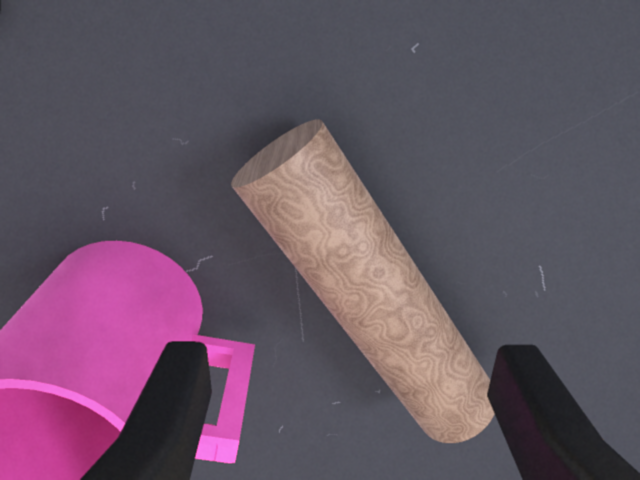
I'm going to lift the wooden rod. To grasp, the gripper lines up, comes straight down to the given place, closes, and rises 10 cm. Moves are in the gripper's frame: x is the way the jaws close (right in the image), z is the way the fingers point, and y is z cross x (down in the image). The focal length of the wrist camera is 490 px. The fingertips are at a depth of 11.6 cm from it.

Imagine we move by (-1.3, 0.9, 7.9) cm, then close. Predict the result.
A finger hits the wooden rod on the way in.

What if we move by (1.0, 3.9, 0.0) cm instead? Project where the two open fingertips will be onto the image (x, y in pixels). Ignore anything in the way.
(258, 478) and (502, 479)

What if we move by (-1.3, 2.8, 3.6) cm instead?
(198, 356) and (402, 358)

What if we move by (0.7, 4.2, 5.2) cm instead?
(265, 358) and (446, 360)
